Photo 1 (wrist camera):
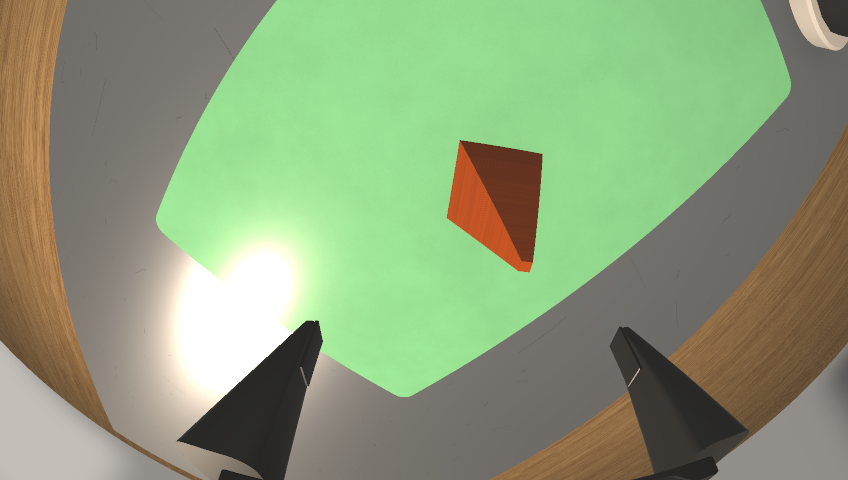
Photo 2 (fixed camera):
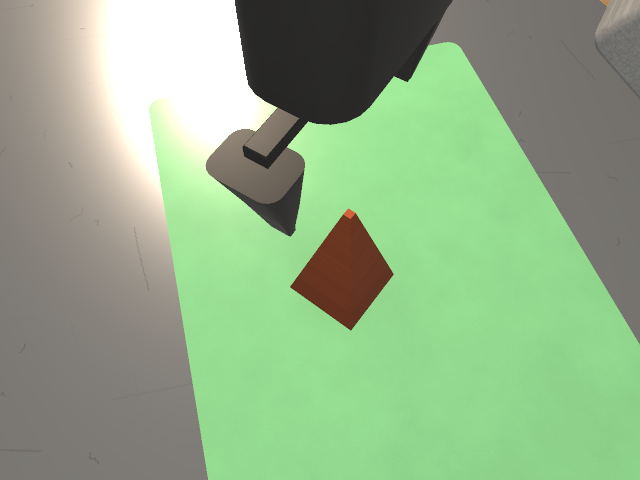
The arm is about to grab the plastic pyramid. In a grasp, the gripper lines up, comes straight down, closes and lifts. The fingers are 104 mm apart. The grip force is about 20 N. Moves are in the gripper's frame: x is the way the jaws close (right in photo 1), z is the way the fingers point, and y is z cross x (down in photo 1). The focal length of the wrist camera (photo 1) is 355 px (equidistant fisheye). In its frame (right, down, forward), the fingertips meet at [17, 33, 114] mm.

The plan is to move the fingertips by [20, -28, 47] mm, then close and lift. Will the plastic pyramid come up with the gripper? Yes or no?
No

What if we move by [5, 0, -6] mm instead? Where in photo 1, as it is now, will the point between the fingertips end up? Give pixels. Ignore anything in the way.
[493, 352]

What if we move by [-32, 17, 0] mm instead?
[381, 366]
